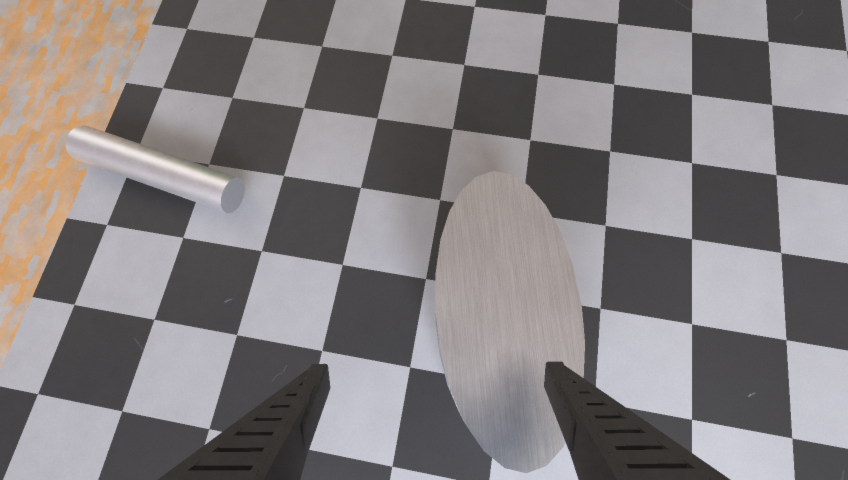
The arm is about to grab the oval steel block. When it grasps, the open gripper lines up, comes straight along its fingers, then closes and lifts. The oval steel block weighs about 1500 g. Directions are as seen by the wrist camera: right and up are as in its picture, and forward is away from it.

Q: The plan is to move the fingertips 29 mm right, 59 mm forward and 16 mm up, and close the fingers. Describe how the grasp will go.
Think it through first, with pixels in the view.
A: Open fingertips: [425, 295] and [572, 293]
Their height above the table: 17 mm
Way in: clear.
The fingers overlap it by 32 mm from their tips.
Width at the pads: 53 mm
Once gripped, the pads press on it head-on.
Weight: about 1500 g
Center of mass: [500, 313]
The pads can hold that.
Answer: It's held firmly, and lifts cleanly.
